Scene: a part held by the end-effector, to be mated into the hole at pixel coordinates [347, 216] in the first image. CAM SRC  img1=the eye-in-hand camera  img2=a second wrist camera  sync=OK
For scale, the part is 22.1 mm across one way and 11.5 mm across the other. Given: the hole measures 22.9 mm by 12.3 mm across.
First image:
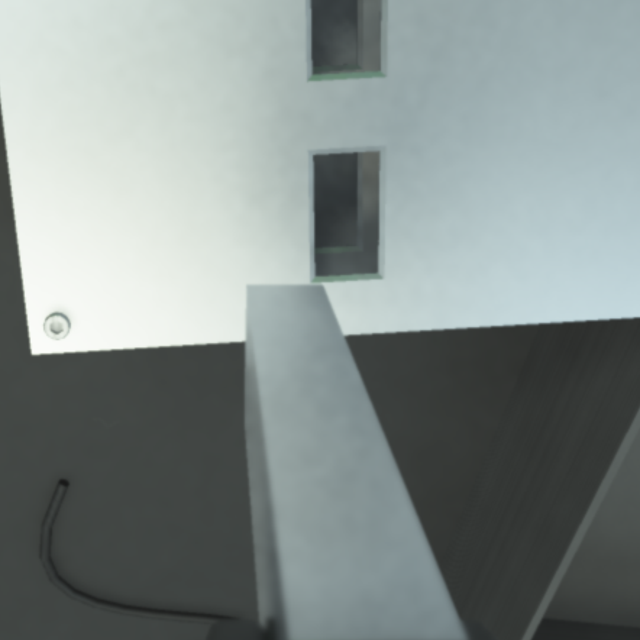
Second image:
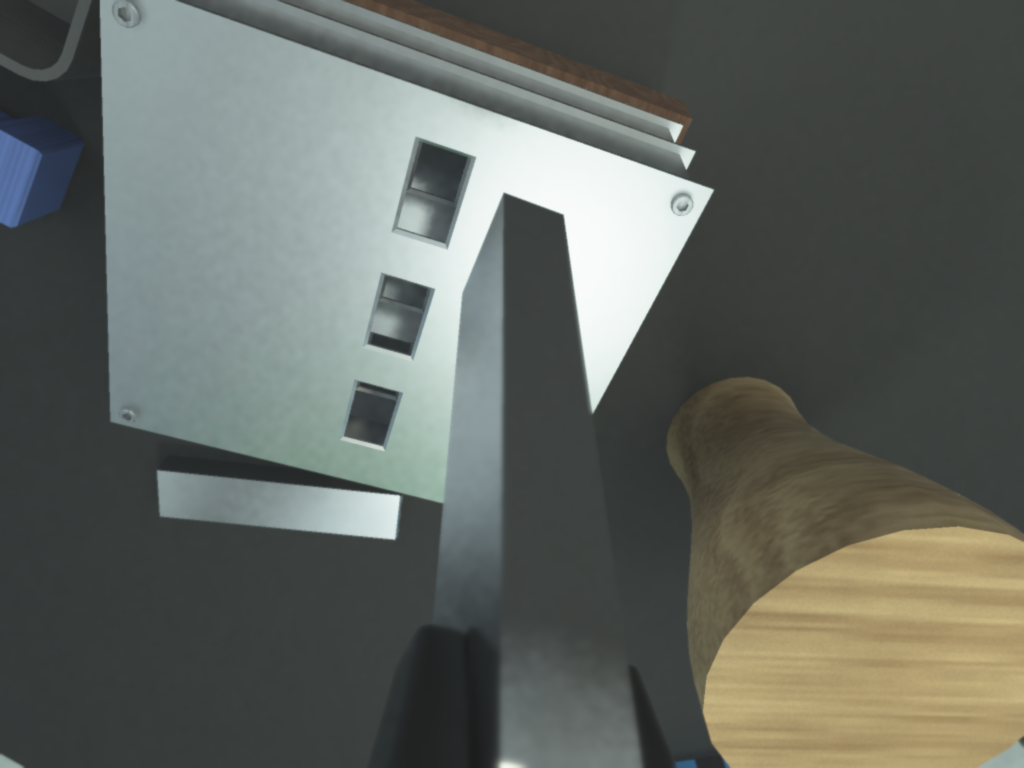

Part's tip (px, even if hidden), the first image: (282, 352)
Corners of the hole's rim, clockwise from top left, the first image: (313, 155), (380, 151), (379, 274), (315, 277)
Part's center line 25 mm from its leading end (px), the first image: (294, 410)
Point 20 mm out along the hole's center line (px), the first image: (366, 238)
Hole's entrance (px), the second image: (432, 196)
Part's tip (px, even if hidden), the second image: (511, 253)
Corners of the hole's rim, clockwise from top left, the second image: (418, 141), (471, 159), (444, 245), (396, 230)
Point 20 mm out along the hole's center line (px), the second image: (421, 234)
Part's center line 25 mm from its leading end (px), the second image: (512, 331)
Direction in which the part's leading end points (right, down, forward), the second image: [-0.01, -0.64, 0.77]
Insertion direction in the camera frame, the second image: [0.03, -0.62, 0.78]
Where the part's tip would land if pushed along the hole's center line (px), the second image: (516, 169)
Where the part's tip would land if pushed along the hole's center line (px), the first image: (260, 287)
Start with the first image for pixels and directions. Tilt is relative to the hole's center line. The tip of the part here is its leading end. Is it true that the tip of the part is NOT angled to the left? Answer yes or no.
yes
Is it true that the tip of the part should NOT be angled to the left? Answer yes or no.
no
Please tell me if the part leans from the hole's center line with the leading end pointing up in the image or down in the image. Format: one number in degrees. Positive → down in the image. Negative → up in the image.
0
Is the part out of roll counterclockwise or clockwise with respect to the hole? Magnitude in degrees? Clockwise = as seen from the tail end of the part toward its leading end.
3 degrees clockwise
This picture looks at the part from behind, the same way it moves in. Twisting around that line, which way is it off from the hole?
Clockwise.
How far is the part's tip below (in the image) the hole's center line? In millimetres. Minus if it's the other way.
13
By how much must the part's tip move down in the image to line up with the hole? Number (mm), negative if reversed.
-13
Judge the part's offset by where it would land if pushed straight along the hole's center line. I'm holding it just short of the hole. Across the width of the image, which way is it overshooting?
To the left.
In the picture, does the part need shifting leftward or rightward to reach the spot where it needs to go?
It needs shifting rightward.
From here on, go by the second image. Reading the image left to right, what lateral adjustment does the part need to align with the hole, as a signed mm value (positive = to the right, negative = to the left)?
-18 mm
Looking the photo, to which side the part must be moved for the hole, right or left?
Left
